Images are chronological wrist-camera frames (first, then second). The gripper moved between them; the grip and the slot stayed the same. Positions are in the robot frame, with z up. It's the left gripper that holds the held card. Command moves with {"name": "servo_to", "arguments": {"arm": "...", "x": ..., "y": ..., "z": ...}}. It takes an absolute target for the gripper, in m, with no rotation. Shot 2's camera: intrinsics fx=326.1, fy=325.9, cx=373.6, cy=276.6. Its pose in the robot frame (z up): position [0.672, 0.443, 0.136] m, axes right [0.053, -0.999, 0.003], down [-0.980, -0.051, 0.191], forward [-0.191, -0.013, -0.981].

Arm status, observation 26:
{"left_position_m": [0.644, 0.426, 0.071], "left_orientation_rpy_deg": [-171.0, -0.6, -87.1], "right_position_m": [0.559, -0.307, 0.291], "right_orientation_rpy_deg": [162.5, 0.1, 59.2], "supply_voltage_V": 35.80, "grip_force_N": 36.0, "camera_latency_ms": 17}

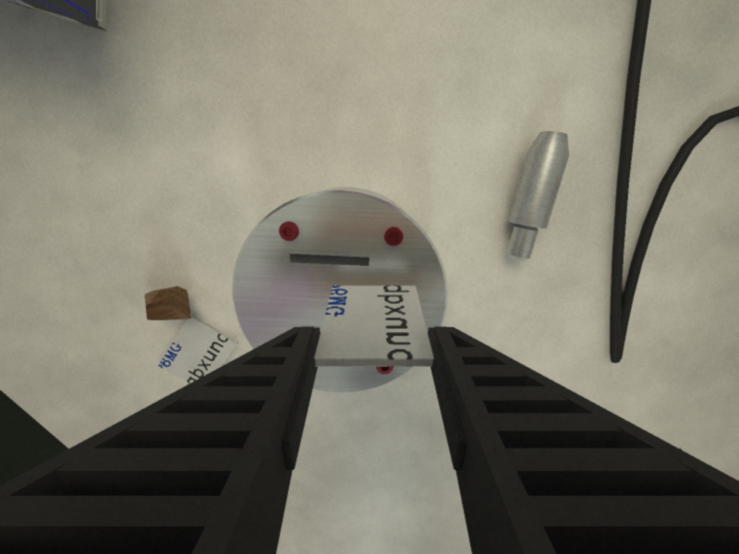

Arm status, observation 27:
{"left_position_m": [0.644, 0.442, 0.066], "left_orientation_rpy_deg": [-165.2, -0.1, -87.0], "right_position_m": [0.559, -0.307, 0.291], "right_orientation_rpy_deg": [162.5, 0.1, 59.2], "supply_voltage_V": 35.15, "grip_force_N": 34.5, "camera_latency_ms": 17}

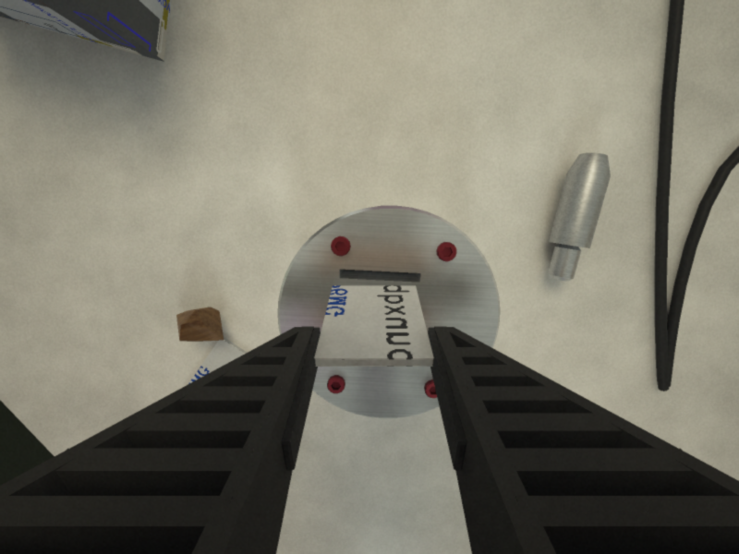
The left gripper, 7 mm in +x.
{"name": "servo_to", "arguments": {"arm": "left", "x": 0.651, "y": 0.442, "z": 0.066}}
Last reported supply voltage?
35.15 V
